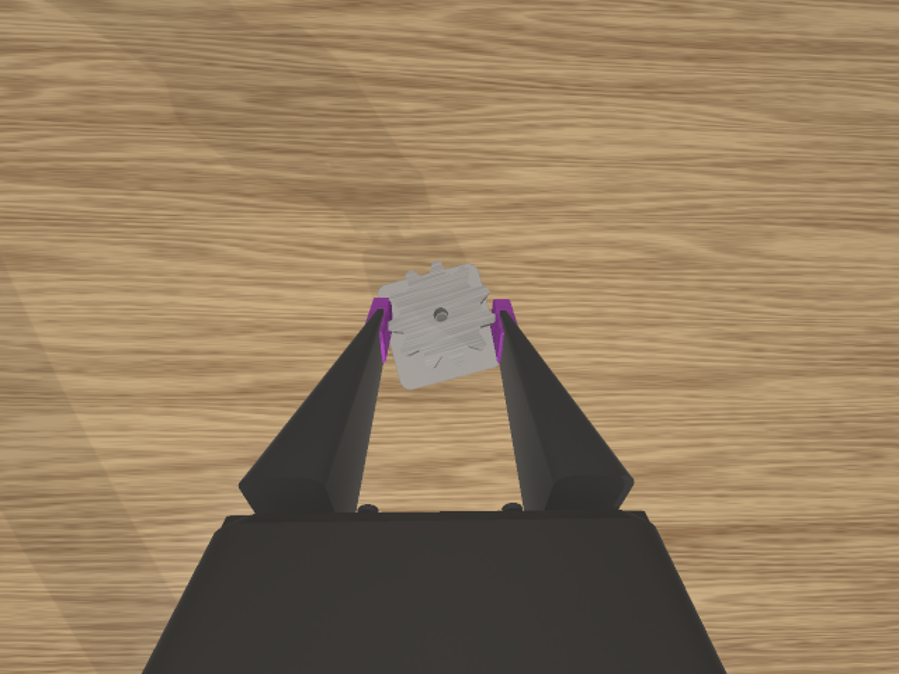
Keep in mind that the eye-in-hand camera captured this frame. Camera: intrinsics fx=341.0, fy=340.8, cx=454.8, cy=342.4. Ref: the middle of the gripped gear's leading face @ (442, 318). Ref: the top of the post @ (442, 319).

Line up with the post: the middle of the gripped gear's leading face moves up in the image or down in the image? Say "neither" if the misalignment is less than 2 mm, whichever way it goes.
neither
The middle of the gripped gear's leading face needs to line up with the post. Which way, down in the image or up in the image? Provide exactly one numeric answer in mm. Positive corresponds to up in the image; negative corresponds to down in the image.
0
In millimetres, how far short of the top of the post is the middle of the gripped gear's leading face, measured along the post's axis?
Can't tell exactly from nearly end-on: about 0 to 12 mm. A side view would help.
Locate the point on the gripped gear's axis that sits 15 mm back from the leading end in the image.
(441, 315)
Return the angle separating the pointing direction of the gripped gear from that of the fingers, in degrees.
39 degrees
